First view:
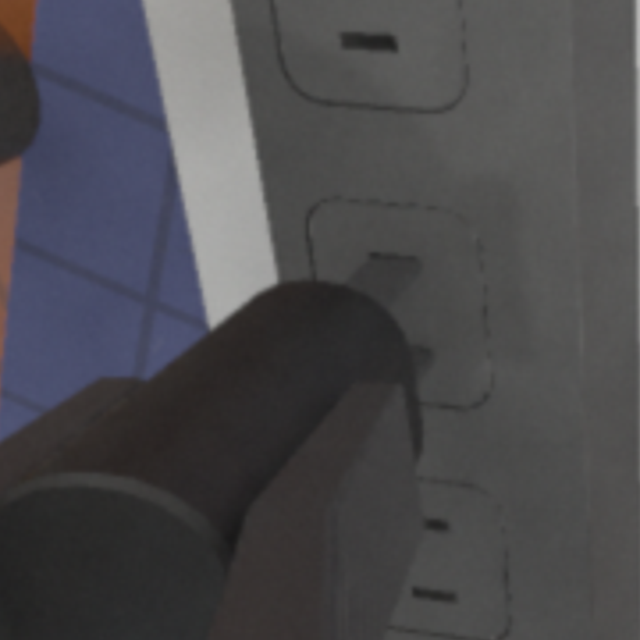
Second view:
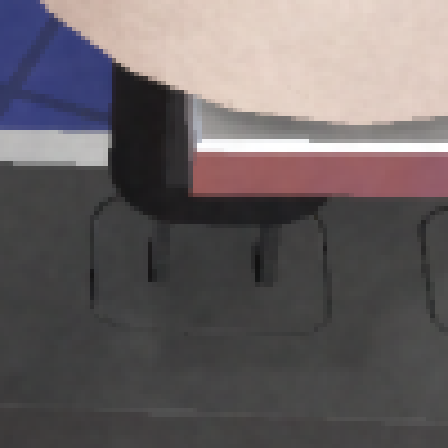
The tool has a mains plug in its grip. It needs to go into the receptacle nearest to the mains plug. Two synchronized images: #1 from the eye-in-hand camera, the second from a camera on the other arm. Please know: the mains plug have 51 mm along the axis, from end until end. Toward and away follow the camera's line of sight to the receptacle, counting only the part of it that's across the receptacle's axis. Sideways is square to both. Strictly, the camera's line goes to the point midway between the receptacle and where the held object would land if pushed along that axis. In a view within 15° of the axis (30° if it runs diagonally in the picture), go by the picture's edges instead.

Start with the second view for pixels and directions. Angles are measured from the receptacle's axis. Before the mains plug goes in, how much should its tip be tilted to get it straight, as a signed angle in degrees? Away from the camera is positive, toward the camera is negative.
-6°
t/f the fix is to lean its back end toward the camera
false
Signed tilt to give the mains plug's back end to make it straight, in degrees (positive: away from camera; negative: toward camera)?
+6°
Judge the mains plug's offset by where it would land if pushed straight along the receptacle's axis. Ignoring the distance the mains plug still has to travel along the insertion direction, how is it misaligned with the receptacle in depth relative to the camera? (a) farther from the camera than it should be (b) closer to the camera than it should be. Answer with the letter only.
b
